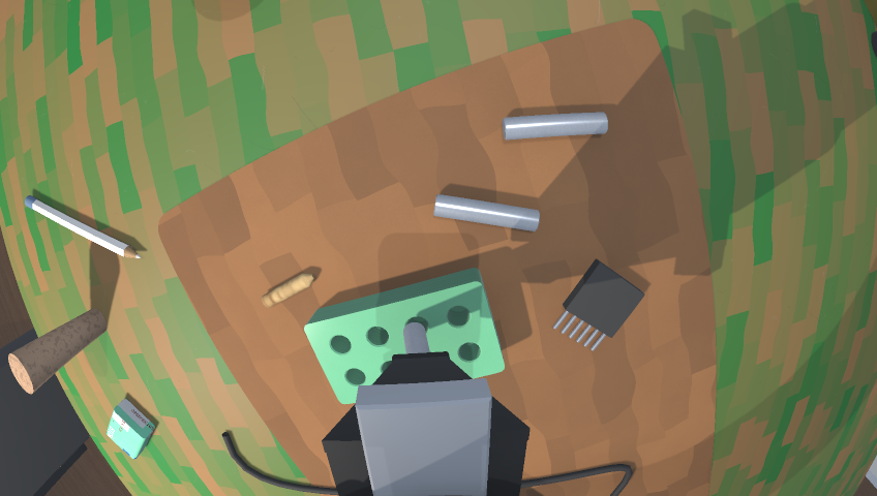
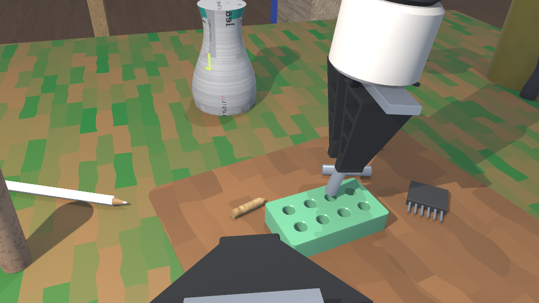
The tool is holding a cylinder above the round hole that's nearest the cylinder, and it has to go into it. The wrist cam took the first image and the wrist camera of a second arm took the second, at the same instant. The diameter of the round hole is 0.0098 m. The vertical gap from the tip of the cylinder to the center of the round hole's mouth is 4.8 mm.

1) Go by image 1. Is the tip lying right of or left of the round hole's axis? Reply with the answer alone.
left
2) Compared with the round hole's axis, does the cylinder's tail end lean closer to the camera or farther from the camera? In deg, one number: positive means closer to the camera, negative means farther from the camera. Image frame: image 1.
-4
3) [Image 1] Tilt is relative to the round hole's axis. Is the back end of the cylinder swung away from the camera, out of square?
Yes
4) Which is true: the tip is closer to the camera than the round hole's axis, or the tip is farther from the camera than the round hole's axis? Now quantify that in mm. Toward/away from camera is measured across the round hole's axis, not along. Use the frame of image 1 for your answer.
0 mm
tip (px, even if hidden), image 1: (414, 330)
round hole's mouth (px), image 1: (417, 327)
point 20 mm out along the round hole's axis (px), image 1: (412, 350)
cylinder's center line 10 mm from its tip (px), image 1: (416, 344)
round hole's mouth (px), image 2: (330, 197)
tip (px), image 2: (330, 191)
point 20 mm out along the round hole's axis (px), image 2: (334, 177)
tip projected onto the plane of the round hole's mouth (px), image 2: (329, 196)
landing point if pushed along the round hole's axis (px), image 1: (415, 325)
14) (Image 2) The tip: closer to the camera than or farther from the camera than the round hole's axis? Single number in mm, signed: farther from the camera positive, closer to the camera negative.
0
